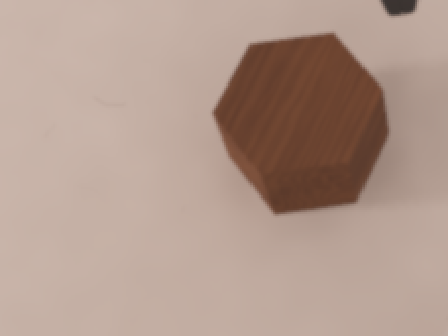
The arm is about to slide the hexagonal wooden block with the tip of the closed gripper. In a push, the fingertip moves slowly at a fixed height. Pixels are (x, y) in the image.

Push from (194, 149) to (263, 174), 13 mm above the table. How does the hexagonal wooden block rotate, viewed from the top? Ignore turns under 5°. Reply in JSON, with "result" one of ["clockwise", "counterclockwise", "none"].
{"result": "counterclockwise"}
